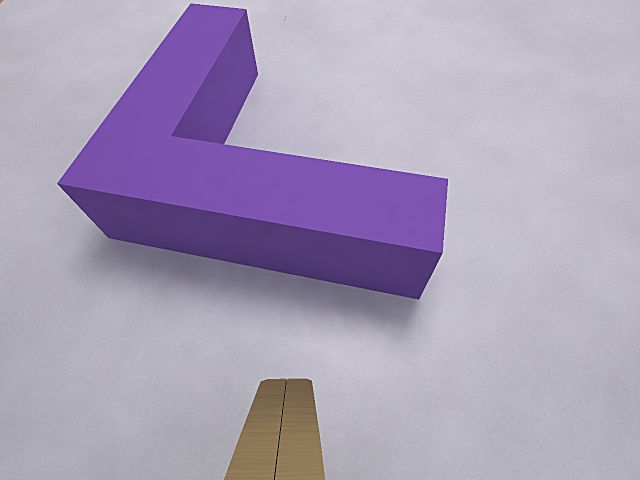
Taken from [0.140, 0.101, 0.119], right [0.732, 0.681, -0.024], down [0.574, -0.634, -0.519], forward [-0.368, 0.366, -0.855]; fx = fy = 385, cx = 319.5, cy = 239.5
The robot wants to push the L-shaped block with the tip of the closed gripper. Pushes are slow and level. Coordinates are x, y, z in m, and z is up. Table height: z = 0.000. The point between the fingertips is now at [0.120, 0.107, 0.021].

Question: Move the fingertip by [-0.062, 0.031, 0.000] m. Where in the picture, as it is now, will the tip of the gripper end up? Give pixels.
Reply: [222, 182]

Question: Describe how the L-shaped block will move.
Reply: It slides along with almost no turn.
